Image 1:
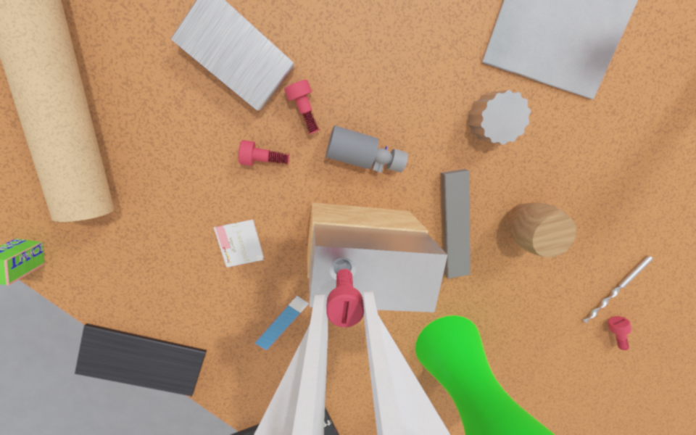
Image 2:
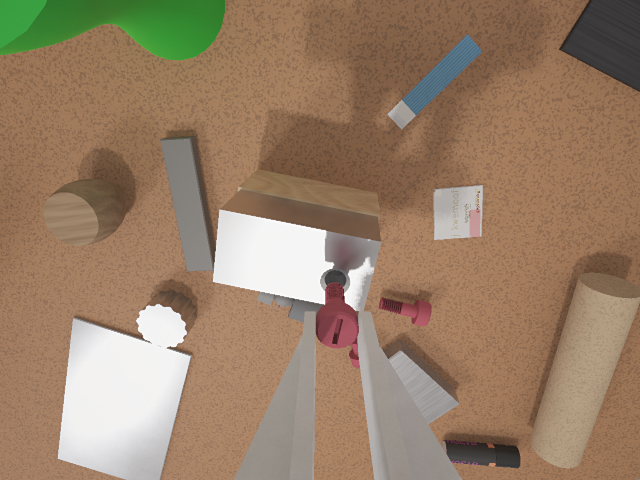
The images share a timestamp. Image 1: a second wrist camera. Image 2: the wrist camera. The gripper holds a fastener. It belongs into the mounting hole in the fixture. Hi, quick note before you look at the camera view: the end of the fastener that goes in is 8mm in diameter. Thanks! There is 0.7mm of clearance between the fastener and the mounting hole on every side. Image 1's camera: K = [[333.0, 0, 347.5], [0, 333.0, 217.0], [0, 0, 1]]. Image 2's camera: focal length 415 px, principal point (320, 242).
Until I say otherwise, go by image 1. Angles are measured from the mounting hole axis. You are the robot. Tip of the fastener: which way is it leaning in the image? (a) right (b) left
a
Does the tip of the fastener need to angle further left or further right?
Further left
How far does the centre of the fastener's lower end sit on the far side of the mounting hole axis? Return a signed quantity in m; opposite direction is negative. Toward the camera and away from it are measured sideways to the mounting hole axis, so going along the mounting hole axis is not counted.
-0.0003
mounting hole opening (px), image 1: (342, 269)
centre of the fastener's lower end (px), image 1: (344, 275)
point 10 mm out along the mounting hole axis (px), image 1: (345, 279)
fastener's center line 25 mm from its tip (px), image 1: (345, 305)
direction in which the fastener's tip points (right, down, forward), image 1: [-0.02, -0.32, 0.95]
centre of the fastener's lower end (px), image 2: (334, 290)
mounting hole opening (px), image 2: (335, 282)
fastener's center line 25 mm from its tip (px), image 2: (336, 323)
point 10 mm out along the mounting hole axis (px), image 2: (333, 293)
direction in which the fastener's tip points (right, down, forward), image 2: [0.00, -0.37, 0.93]
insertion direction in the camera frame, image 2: [0.09, -0.37, 0.92]
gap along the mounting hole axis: 0.0069 m
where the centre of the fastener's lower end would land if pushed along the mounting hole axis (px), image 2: (335, 282)
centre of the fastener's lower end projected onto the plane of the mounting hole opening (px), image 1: (342, 269)
